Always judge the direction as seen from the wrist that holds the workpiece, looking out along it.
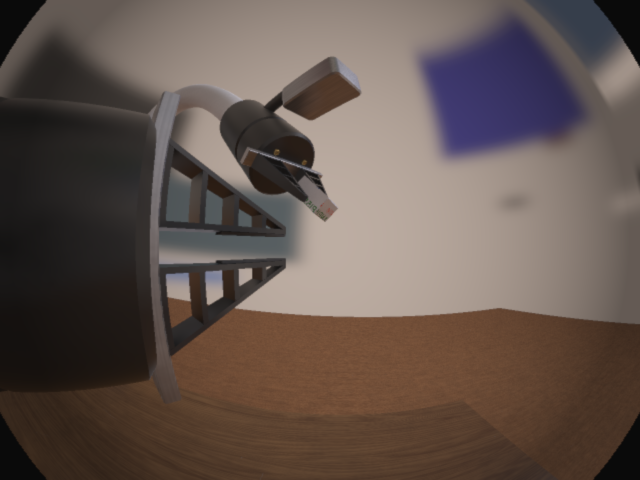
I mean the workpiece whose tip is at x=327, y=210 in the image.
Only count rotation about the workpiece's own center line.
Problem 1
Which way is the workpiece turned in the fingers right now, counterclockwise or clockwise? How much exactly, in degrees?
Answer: Counterclockwise, 19 degrees
